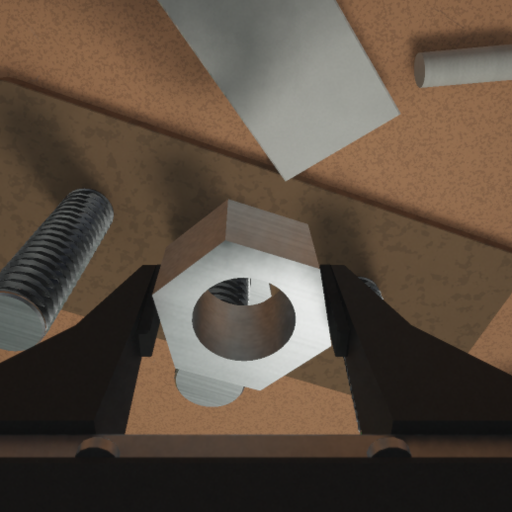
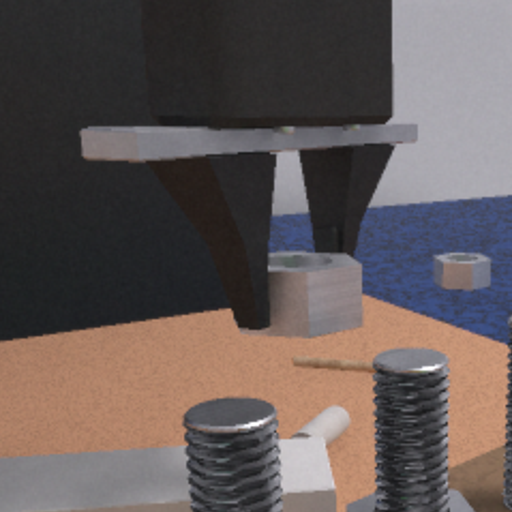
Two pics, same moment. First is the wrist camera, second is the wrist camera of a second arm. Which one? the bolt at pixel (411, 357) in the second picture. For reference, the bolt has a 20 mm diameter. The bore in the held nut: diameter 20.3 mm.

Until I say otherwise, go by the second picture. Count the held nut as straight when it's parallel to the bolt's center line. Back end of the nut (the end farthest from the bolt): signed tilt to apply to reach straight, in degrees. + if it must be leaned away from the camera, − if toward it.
-2°
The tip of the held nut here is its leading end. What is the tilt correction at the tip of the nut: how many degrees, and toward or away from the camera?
2° away from the camera
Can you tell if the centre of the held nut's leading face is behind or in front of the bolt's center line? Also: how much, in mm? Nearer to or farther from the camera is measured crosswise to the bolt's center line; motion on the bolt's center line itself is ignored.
26.3 mm behind
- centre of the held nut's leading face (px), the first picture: (243, 269)
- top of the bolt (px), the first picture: (209, 382)
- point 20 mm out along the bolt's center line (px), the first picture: (200, 456)
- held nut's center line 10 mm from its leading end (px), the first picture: (243, 297)
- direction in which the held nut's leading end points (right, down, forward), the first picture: [0.00, -0.37, 0.93]
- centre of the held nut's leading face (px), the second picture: (297, 323)
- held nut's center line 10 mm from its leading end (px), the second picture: (295, 287)
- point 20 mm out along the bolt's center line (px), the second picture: (410, 279)
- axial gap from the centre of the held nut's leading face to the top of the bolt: 2.3 mm
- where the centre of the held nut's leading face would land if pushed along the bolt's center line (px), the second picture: (297, 331)
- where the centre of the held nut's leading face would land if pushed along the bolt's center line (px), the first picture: (244, 263)
